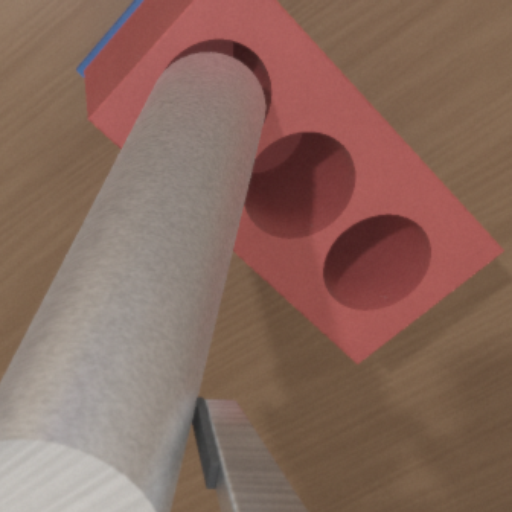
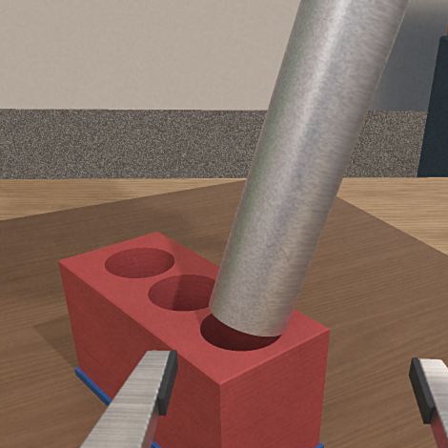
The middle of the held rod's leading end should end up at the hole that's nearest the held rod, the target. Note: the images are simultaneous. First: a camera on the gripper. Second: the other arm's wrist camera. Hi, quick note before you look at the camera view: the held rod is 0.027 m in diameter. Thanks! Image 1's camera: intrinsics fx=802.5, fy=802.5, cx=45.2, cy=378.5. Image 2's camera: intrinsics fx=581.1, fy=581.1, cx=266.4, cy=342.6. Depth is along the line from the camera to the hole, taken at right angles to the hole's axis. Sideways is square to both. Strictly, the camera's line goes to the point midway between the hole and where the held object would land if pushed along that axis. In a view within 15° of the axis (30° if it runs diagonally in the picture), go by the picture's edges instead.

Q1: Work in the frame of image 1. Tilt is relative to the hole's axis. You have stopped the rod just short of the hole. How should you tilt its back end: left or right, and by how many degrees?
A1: Right, 17.8°
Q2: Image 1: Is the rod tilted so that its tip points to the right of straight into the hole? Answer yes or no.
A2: yes
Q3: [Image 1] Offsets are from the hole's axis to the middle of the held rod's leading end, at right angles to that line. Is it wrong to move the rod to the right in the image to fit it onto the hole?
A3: No
